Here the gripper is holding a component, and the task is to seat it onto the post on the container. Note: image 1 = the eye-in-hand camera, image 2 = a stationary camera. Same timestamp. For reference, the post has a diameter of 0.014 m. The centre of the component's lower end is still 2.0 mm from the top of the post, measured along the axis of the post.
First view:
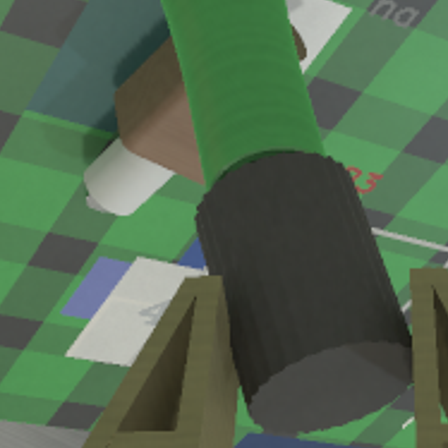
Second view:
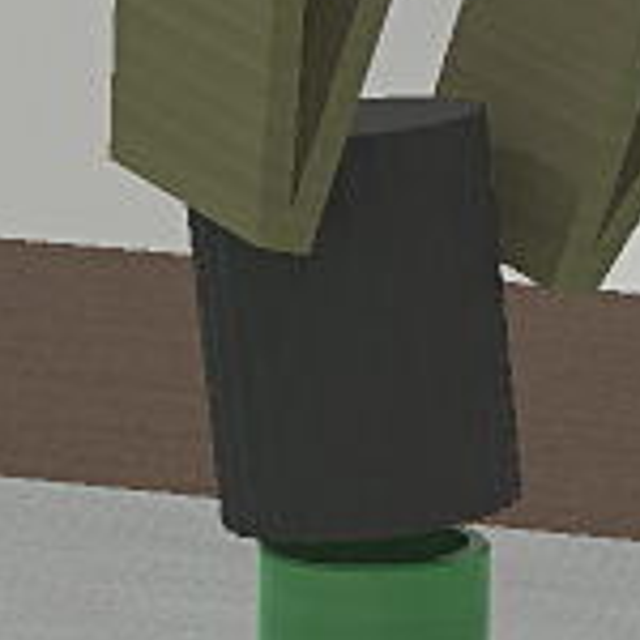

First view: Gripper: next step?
Tilt the component's rear end 4° left and 5° closer to the camera, pivoting on its leading end. Then push it straight on.
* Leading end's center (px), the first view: [274, 204]
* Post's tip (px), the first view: [270, 191]
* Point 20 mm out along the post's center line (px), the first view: [306, 338]
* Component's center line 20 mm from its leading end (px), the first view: [325, 359]
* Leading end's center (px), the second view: [373, 507]
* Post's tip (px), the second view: [374, 540]
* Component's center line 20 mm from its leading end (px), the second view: [339, 178]
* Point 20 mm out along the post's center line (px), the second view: [376, 211]
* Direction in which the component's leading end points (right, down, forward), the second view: [0.08, 0.98, 0.20]
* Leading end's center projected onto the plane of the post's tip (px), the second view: [372, 540]
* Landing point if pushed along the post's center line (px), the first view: [271, 191]
